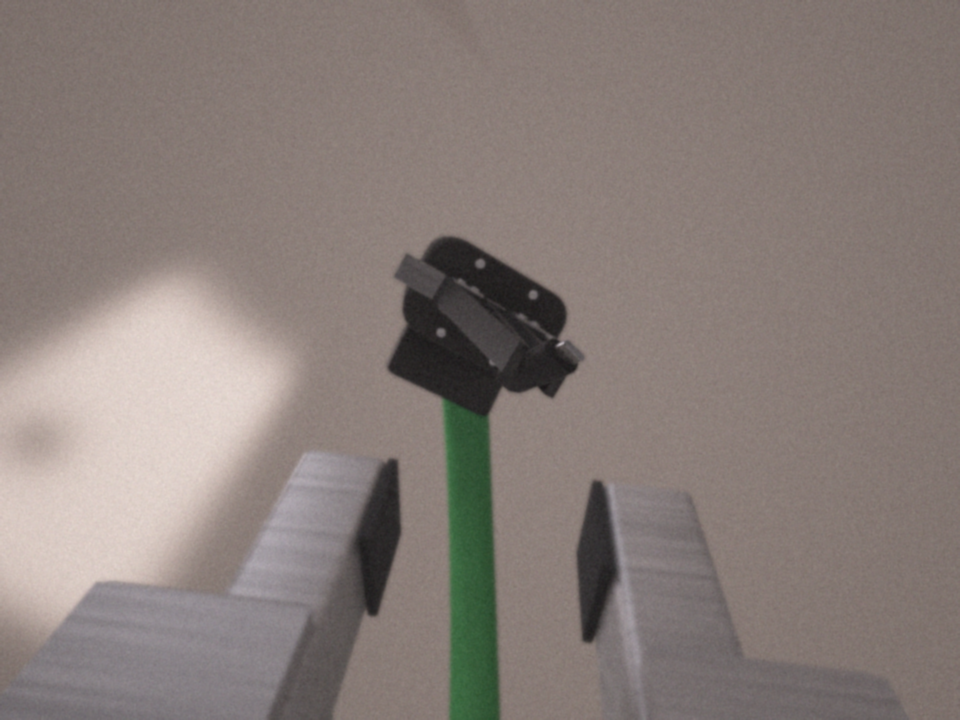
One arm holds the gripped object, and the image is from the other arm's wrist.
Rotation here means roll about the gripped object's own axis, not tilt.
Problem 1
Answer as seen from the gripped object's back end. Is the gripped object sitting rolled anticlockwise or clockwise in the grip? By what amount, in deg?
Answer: anticlockwise, 16°

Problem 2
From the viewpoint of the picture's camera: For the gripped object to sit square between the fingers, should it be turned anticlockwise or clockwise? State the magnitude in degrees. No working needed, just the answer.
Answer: anticlockwise, 16°
